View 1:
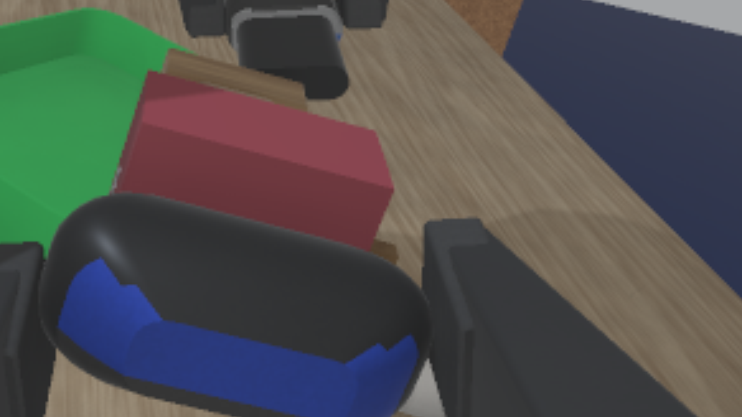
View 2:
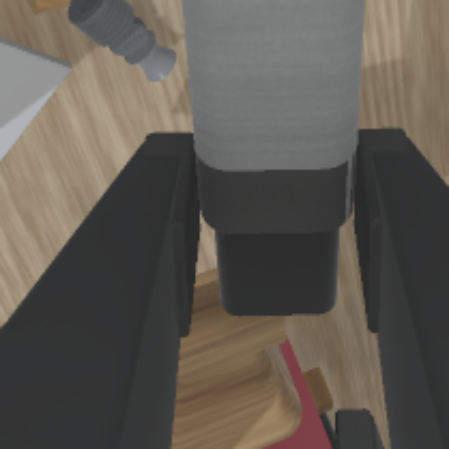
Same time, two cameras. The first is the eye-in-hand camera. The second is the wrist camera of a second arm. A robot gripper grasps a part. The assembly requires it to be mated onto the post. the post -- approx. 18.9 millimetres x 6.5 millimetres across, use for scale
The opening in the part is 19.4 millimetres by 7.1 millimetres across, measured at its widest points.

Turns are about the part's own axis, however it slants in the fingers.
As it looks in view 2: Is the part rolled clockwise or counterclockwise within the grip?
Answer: counterclockwise

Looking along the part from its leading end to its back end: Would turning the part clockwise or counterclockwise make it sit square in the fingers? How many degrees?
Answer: clockwise, 20°

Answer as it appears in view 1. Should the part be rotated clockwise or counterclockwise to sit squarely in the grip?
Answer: counterclockwise
